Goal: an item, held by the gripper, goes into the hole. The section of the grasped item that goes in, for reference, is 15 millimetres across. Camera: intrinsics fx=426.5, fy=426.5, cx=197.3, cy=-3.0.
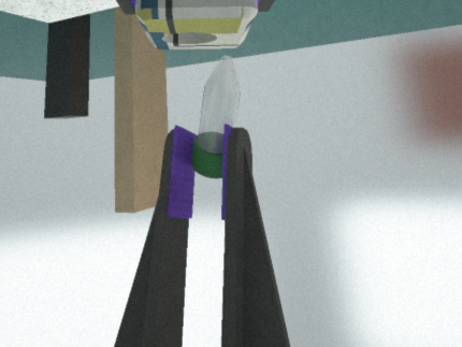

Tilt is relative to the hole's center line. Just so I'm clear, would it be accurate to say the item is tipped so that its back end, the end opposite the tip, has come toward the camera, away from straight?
No

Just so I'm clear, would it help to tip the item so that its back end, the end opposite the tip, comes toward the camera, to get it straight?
Yes

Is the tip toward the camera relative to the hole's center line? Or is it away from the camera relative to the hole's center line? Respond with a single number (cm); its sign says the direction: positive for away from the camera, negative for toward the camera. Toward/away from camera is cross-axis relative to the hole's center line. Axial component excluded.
3.14

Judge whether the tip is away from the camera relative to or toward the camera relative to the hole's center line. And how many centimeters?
away, 3.14 cm

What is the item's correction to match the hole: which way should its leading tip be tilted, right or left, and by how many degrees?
Left, 9 degrees

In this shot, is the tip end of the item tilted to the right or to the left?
It's tilted to the right.
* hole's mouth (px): (189, 38)
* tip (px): (227, 57)
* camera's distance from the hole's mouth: 14.2 cm
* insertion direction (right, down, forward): [-0.02, -0.95, 0.31]
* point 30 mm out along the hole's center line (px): (191, 133)
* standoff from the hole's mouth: 0.11 cm
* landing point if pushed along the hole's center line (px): (227, 54)
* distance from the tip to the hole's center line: 3.42 cm
